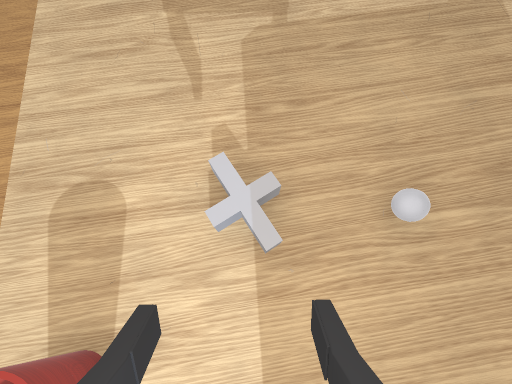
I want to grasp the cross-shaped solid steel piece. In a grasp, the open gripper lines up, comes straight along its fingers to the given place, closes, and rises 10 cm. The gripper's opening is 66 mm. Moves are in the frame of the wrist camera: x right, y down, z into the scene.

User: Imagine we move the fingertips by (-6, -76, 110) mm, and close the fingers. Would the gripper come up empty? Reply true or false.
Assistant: true
